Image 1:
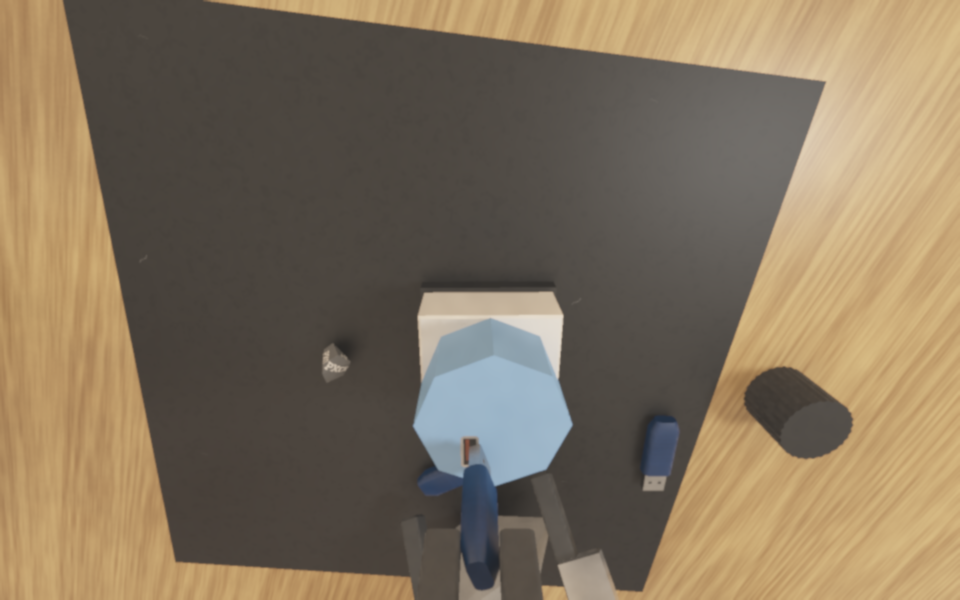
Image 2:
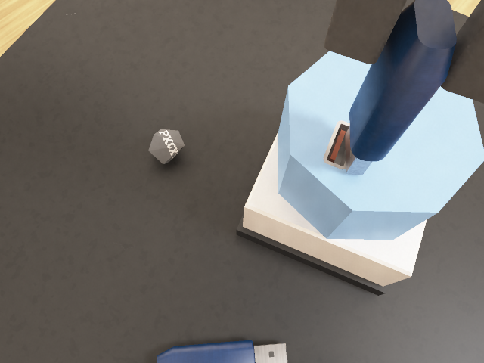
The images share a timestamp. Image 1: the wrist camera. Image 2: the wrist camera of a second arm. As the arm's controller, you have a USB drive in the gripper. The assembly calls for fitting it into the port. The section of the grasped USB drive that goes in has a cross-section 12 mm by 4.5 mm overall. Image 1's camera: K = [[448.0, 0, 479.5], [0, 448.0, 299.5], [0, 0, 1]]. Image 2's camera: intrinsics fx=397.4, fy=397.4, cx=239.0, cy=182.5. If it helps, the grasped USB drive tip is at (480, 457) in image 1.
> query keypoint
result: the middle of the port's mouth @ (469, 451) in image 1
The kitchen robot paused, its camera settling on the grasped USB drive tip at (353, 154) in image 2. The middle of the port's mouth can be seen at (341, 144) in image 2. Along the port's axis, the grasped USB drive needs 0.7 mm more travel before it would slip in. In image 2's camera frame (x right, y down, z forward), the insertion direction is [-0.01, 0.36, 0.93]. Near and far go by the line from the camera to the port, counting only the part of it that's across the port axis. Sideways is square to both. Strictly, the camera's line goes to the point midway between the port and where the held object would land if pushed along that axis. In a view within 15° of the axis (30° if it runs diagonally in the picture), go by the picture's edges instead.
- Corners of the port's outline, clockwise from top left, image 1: (463, 438), (476, 438), (476, 464), (463, 464)
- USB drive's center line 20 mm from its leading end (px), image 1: (480, 499)
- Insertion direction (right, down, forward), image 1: [-0.01, -0.37, 0.93]
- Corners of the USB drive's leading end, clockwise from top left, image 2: (344, 134), (361, 135), (362, 175), (345, 174)
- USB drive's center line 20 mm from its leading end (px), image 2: (378, 114)
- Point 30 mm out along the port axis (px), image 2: (379, 77)
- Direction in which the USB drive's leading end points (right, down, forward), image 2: [-0.01, 0.38, 0.92]
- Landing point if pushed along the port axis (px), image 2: (352, 155)
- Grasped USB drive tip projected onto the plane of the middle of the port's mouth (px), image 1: (480, 456)
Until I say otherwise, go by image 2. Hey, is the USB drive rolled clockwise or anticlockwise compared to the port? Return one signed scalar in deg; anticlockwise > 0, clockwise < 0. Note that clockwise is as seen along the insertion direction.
18.7
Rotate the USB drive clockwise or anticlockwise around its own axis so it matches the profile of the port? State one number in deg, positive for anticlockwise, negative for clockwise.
-18.7
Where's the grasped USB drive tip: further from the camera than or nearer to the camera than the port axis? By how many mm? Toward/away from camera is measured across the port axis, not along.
1 mm nearer
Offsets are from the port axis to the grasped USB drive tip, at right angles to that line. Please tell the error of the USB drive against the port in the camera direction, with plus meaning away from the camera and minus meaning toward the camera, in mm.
-1 mm
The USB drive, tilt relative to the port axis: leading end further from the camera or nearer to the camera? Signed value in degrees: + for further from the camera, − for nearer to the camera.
-0.9
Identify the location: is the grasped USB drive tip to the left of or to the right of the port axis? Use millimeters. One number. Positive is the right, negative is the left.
4
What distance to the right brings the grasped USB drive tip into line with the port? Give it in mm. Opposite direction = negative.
-4
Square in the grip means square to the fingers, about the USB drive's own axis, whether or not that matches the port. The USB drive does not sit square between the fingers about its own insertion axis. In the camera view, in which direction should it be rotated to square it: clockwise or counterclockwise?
Clockwise
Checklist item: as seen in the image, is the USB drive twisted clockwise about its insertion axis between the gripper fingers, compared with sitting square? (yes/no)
No
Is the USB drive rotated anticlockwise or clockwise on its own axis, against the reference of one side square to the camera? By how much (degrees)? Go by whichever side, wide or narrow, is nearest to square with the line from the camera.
28.6 degrees anticlockwise
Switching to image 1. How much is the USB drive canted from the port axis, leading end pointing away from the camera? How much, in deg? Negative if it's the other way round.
1.1
